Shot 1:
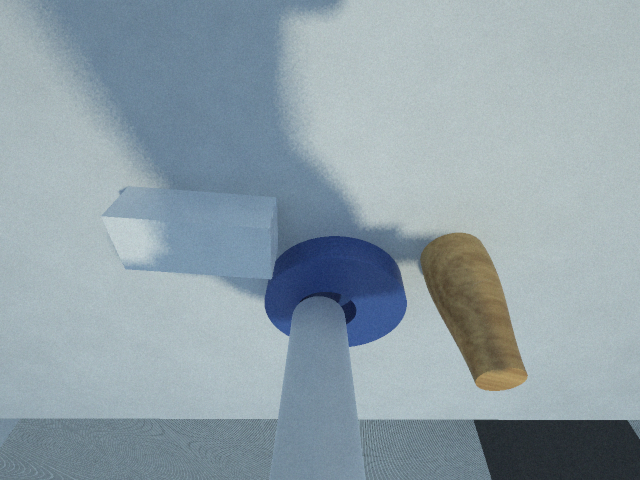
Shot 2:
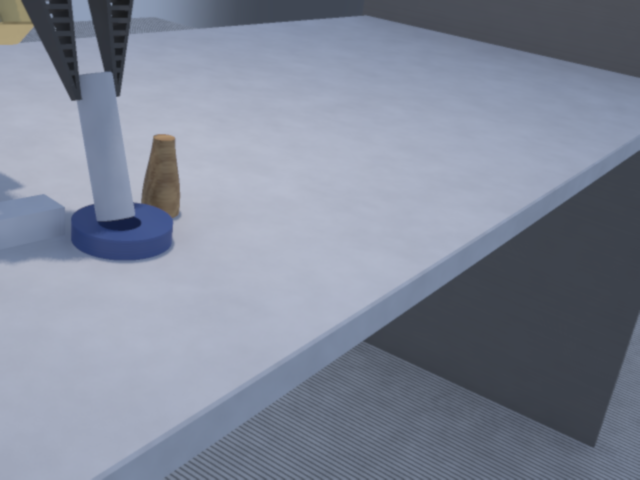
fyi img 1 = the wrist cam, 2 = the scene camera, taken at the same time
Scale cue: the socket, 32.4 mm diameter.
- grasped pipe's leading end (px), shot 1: (318, 319)
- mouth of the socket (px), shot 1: (326, 311)
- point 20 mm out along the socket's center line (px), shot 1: (325, 344)
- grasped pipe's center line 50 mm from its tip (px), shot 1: (318, 394)
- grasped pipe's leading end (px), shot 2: (116, 217)
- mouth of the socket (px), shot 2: (119, 222)
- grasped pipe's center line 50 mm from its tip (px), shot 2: (105, 151)
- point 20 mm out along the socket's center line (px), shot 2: (120, 197)
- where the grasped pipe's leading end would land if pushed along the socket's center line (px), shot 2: (115, 223)
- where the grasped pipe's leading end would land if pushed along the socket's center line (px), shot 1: (319, 311)

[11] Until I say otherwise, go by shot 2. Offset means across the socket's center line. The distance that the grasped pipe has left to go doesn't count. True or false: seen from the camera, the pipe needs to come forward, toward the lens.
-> False

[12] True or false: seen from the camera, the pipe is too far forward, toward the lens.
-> True

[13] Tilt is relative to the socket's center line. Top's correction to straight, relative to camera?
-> 17° toward the camera.

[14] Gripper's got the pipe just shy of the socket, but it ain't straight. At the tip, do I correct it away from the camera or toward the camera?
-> Away

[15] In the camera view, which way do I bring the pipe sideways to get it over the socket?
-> To the right

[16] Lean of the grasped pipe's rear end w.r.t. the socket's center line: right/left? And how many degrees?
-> left, 11°

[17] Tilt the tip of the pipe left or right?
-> Left
